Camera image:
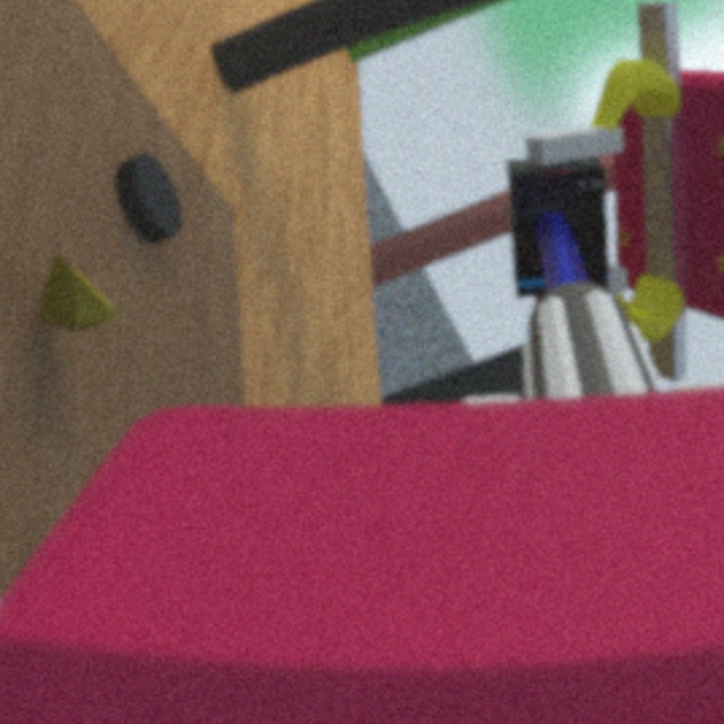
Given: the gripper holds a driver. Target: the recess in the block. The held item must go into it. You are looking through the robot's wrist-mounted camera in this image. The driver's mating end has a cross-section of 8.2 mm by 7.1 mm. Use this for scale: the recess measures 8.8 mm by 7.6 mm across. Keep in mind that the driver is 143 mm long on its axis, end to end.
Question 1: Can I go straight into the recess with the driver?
Not yet. Swing the driver's tail end 2.0° to the far side, pivoting on its tip. Move the driver 3.0 mm left and 2.7 mm to the far side. Then push it straight in.
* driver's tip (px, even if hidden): (552, 225)
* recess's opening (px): (543, 235)
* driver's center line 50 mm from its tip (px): (565, 280)
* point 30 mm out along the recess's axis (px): (554, 268)
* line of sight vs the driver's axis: 12.9°
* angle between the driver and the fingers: 3.0°
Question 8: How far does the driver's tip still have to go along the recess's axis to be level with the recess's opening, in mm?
Can't tell exactly from this far: probably 0 to 24 mm. A closer look would help.
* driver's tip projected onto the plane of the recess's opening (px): (551, 222)
